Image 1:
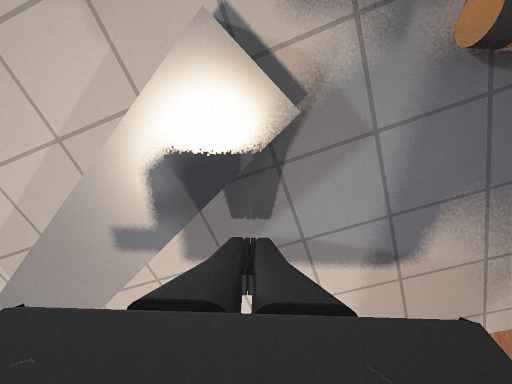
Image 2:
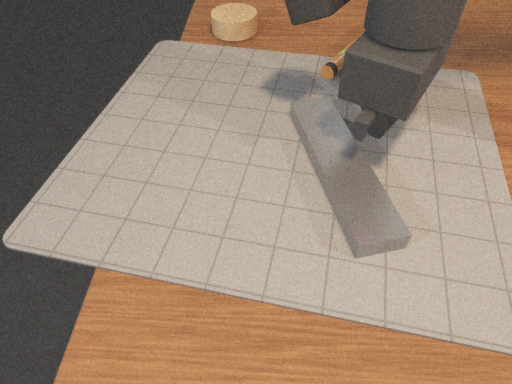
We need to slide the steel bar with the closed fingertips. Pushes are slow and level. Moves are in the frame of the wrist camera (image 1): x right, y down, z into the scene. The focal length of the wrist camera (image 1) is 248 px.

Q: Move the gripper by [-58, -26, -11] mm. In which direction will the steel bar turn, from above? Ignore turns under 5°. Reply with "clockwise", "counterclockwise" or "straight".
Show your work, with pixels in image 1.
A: The push goes from [250, 247] to [99, 185].
In image 1, it goes mostly left.
The center of mass is at [119, 223].
The push's line passes above the center of mass.
Pushing left, above the center of mass, turns it counterclockwise.
Answer: counterclockwise
